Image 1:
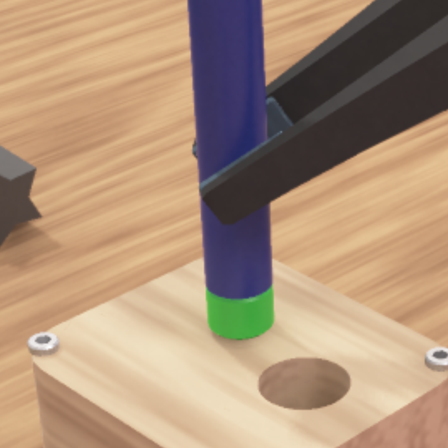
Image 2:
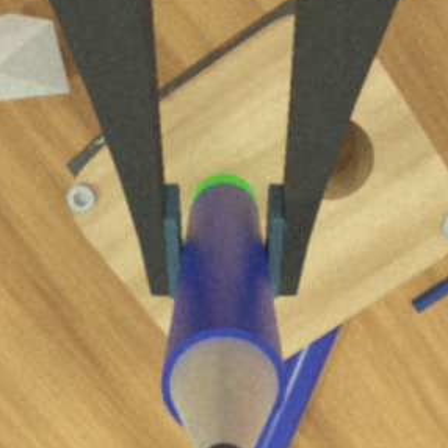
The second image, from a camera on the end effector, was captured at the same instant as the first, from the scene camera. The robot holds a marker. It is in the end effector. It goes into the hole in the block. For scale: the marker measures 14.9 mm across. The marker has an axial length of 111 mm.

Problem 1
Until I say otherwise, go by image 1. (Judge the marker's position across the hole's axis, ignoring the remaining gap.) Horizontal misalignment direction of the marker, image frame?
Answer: left

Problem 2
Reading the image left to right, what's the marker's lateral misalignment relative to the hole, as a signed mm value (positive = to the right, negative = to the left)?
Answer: -13.2 mm

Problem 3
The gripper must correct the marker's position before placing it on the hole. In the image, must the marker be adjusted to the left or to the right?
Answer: To the right

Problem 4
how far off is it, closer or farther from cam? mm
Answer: farther, 22.8 mm

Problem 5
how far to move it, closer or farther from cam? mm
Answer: closer, 22.8 mm
